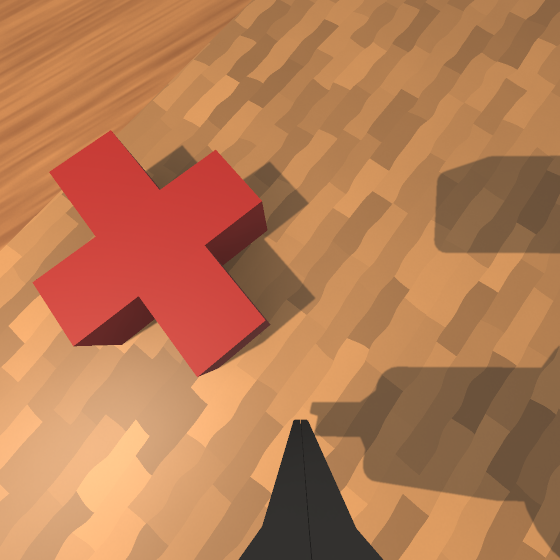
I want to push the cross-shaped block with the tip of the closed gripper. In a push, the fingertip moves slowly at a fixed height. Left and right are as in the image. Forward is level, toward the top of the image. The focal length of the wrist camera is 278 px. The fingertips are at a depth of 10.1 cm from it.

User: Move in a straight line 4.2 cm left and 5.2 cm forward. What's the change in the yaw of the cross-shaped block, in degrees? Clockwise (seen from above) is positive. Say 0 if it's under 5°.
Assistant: 0

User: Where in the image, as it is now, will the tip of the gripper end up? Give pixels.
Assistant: (195, 284)

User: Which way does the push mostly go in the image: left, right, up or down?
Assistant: up

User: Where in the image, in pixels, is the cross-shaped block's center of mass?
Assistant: (166, 252)

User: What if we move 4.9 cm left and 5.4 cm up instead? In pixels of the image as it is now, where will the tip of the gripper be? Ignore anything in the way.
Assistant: (39, 510)
